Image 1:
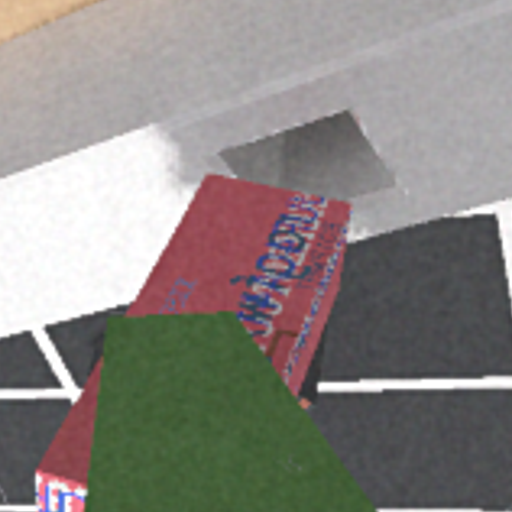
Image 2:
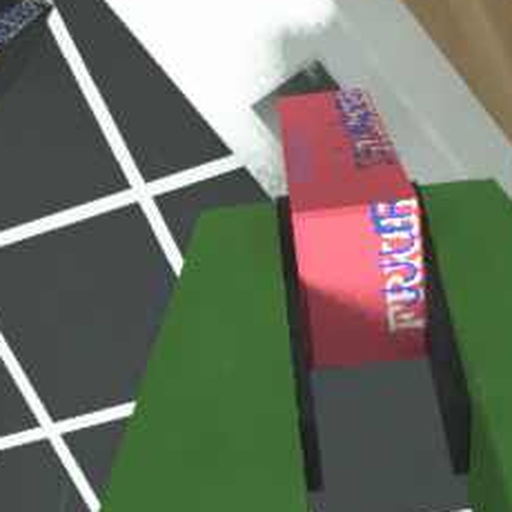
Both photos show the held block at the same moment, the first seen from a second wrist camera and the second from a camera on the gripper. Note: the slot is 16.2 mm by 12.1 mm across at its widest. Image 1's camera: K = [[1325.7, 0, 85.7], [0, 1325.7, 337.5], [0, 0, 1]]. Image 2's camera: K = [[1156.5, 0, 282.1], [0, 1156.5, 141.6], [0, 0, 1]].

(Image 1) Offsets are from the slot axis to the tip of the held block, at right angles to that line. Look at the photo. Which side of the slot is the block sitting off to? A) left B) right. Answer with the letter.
A
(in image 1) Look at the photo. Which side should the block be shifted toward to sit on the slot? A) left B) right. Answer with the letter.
B
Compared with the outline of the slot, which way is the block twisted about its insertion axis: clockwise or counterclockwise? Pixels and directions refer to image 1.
It's twisted clockwise.
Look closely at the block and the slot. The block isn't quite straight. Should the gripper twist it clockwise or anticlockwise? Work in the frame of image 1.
anticlockwise
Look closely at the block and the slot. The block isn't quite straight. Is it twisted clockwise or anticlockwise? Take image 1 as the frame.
clockwise
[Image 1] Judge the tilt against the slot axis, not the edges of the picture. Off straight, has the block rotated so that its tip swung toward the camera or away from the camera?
Away from the camera
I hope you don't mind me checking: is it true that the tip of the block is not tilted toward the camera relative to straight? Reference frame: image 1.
Yes
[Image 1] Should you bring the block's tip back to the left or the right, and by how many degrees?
The left, 8.6°
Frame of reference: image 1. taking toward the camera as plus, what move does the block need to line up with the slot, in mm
-2.8 mm
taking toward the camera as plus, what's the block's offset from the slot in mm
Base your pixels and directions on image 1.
+2.8 mm
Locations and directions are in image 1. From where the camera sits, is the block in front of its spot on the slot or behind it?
in front
